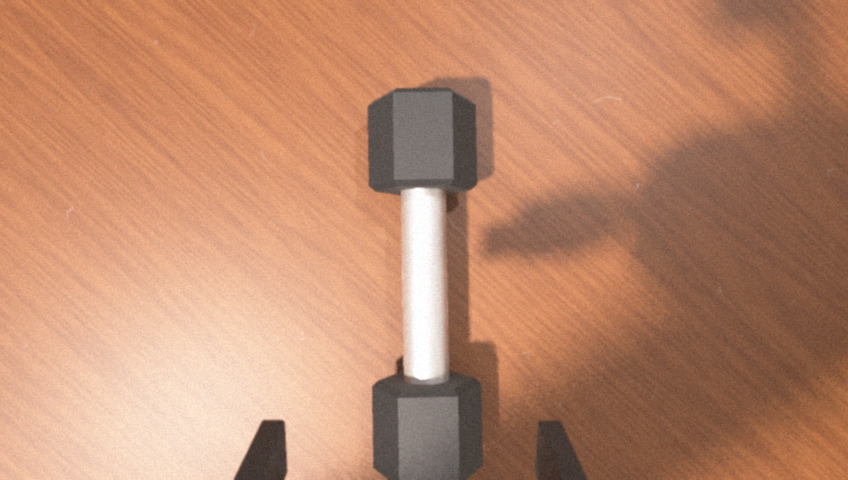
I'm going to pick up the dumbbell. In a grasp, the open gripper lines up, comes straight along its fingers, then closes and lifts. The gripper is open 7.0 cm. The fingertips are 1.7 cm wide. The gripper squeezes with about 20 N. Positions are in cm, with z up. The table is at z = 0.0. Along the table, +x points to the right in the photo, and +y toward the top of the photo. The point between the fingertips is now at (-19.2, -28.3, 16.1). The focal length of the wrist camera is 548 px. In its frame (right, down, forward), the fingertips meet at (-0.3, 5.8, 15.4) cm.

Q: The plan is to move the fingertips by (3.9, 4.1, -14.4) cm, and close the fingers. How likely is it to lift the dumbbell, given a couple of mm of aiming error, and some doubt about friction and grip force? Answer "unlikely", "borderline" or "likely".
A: unlikely
